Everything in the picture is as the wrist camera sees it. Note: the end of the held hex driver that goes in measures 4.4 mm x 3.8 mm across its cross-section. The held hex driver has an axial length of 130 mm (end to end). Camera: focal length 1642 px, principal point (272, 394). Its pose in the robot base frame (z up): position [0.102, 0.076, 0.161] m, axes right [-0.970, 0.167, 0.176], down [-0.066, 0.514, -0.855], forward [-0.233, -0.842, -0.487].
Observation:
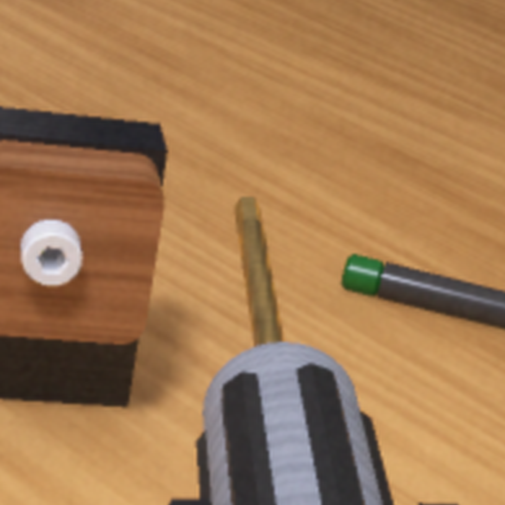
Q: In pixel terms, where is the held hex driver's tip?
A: (246, 206)
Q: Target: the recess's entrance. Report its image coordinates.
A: (52, 260)
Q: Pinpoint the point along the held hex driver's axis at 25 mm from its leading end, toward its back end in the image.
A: (257, 270)
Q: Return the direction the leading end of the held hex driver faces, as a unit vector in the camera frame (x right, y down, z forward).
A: [-0.08, -0.49, 0.87]
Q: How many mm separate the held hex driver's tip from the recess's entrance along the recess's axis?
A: 1.2 mm
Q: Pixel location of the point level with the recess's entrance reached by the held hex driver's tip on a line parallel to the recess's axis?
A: (245, 203)
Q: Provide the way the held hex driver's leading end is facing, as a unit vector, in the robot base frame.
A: [-0.10, -1.00, -0.02]
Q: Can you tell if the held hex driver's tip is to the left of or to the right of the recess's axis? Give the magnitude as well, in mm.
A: 33.5 mm right
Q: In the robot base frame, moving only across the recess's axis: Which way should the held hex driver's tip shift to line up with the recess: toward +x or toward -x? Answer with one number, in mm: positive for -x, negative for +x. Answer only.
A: -30.7
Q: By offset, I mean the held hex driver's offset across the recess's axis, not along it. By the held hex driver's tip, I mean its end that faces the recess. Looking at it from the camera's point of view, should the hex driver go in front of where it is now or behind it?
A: behind
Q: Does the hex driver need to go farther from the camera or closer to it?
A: Farther from the camera, by 2.0 mm.
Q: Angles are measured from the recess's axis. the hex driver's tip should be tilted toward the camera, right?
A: yes
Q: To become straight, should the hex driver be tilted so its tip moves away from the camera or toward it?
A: It should be tilted so its tip moves toward the camera.
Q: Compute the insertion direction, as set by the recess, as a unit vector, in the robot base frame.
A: [0.00, -1.00, 0.00]
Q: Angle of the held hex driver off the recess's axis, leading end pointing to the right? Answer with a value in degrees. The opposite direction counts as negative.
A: 5
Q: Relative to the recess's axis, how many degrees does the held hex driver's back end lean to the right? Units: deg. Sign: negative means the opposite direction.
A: -5
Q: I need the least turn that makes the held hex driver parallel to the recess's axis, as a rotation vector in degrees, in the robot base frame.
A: [-1, 0, 5]
